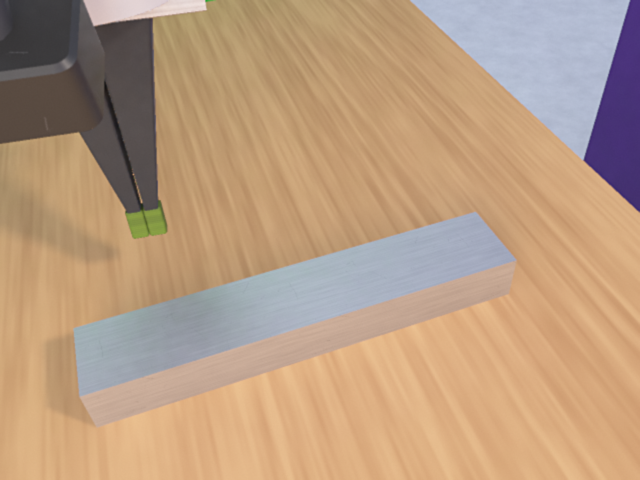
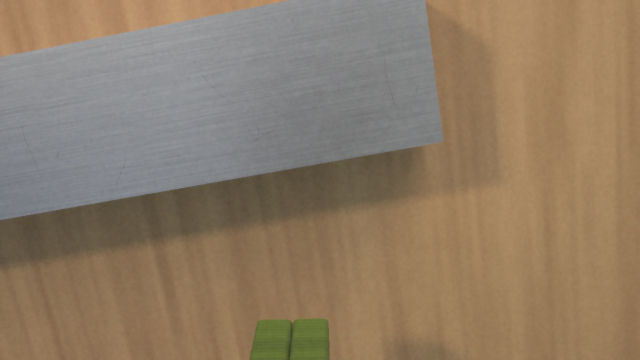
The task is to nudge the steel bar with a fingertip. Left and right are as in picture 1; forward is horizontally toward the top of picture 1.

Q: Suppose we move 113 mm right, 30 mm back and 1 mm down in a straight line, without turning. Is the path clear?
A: Yes.
